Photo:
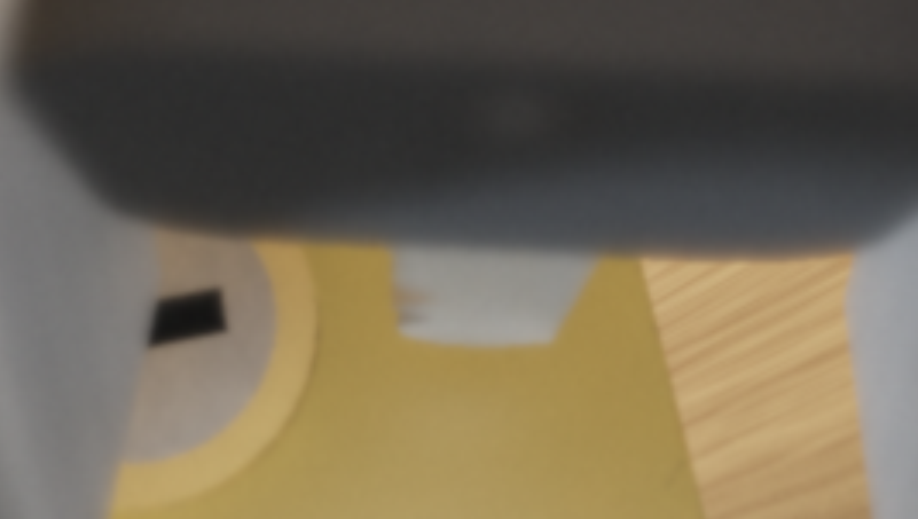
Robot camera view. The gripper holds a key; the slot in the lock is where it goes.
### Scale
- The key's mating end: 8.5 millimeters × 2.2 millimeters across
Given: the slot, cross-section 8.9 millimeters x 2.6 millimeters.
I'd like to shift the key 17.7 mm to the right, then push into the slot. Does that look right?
No. That move goes the wrong way. Tilt the key's back end 5° toward the top of the picture, pivoting on its leading end. Turn it 14° anticlockwise, as seen from its back end. Move the key 17.7 mm to the left. Then slide it straight in.
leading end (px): [468, 323]
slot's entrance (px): [144, 325]
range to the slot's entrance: 10.4 cm
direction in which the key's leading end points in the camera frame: [-0.06, 0.38, 0.92]
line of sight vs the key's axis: 7°
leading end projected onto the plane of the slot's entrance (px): [465, 338]
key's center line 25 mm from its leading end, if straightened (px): [497, 196]
